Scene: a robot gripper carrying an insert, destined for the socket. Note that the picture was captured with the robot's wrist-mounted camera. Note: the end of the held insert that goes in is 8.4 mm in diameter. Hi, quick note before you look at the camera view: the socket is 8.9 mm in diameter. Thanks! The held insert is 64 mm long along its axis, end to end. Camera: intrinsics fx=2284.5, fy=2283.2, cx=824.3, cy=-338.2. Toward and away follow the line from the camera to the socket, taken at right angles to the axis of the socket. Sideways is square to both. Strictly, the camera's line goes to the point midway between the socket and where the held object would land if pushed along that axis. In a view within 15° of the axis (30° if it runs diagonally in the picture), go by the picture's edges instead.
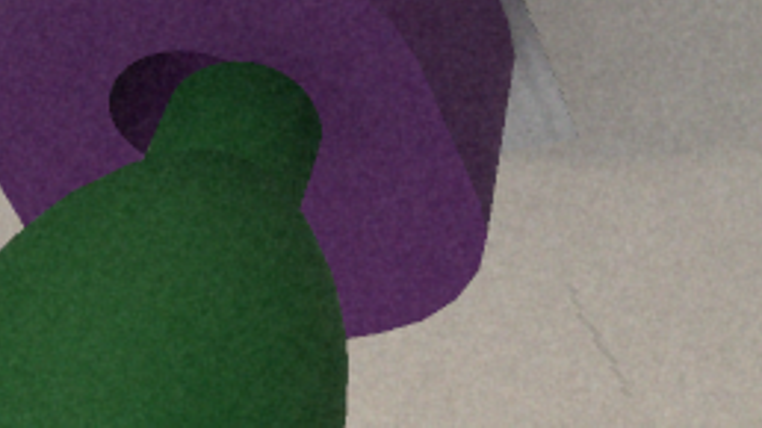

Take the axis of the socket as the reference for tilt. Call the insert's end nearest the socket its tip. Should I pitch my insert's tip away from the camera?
No.
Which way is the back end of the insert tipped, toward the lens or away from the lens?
Toward the lens
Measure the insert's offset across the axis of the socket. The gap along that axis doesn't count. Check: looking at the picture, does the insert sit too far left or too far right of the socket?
Too far right
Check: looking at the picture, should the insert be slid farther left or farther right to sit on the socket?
Farther left
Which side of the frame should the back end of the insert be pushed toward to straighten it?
Right
